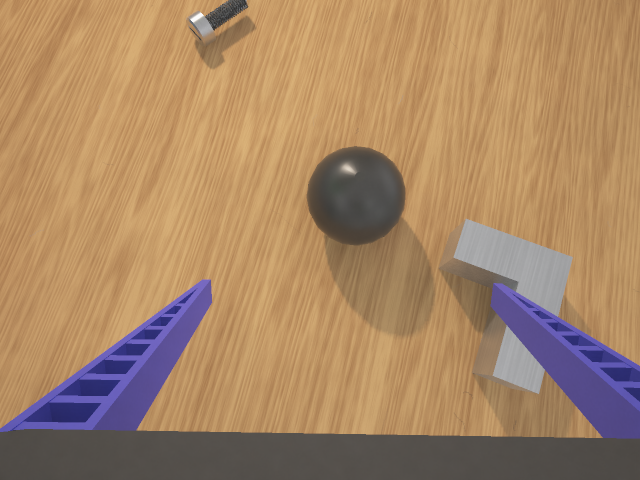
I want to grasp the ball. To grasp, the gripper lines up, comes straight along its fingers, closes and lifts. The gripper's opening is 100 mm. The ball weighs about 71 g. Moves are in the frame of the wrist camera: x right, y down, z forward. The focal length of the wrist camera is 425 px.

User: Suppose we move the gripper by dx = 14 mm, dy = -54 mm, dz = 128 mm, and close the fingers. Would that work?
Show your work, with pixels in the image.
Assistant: Open fingertips: [282, 186] and [434, 187]
Their height above the table: 17 mm
Way in: clear.
The fingers overlap it by 47 mm from their tips.
Width at the pads: 60 mm
Once gripped, the pads press on it head-on.
Weight: about 71 g
Center of mass: [355, 196]
The pads can hold that.
Answer: Yes.

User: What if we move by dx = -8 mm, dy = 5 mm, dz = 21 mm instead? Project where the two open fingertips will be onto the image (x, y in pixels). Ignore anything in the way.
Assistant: [204, 297] and [450, 301]

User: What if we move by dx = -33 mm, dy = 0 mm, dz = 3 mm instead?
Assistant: [123, 290] and [398, 293]

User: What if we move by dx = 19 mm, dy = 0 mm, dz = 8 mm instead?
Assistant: [266, 288] and [533, 291]

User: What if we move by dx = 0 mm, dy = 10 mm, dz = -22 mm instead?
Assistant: [193, 332] and [521, 337]
